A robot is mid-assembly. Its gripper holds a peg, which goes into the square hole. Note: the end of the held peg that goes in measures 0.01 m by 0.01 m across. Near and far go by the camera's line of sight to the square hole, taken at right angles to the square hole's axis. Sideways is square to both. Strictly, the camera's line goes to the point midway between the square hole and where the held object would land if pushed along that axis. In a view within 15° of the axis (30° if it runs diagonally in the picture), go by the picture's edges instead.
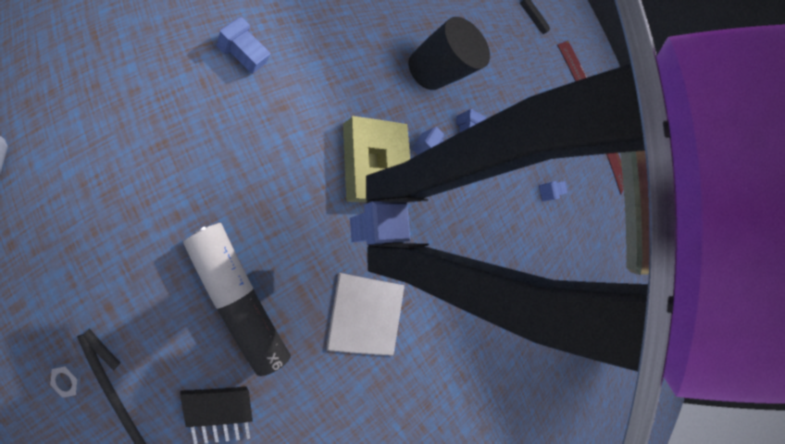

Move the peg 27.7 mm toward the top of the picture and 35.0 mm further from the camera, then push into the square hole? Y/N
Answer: No. Swing the peg's tail end 2 deg toward the bottom of the picture and 2 deg further from the camera, pivoting on its leading end. Then make that move, and slide it straight in.

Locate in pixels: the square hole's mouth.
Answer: (378, 157)

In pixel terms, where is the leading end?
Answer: (361, 229)

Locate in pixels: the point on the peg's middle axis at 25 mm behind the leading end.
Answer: (391, 222)

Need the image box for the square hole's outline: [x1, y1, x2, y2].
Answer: [368, 147, 387, 168]

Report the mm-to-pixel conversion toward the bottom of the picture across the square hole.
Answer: 1.9

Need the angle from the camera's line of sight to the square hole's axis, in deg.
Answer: 34 deg

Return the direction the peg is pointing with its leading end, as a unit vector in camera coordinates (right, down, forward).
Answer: [-0.49, 0.13, 0.86]

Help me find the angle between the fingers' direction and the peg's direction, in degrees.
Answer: 16 deg

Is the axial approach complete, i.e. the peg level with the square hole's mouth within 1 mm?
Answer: No

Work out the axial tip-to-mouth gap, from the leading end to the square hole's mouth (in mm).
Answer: 22.3 mm

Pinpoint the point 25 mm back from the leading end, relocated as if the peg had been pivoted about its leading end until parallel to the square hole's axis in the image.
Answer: (394, 223)
